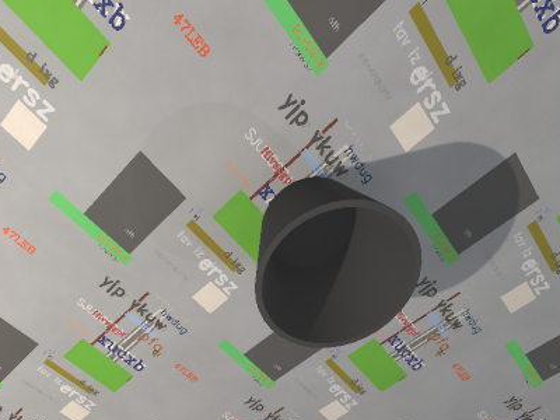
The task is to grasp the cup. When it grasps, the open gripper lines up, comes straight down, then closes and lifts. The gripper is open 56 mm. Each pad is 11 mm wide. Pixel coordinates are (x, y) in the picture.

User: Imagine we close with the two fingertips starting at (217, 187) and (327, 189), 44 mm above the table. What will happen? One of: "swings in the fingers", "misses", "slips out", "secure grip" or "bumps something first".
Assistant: bumps something first
